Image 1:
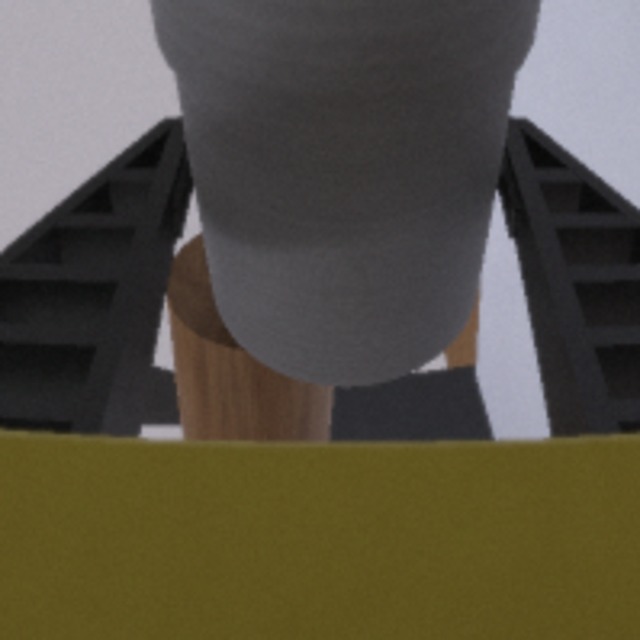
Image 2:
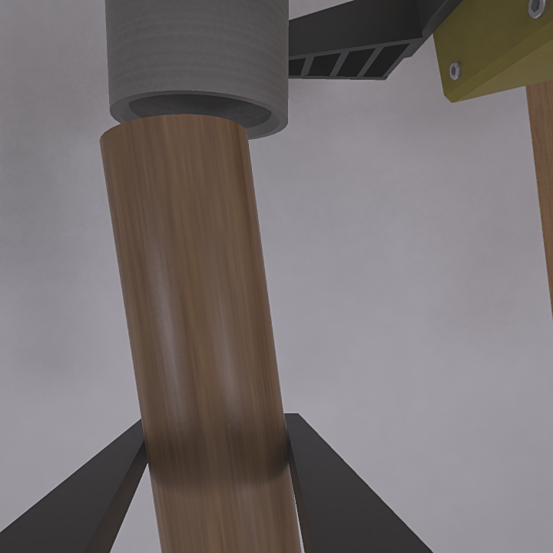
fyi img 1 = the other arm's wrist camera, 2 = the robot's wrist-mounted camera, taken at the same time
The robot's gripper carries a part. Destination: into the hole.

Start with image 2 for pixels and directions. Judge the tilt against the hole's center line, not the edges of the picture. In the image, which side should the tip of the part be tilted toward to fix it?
Right

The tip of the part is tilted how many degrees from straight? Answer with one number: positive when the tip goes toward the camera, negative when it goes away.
-5°

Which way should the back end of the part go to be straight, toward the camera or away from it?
Away from the camera, by 5°.

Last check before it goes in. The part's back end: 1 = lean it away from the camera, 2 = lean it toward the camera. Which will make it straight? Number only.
1

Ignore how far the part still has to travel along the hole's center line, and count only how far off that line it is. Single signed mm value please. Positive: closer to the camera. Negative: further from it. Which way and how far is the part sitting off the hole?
14.6

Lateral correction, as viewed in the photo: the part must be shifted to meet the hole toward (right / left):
Right

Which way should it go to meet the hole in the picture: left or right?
Right
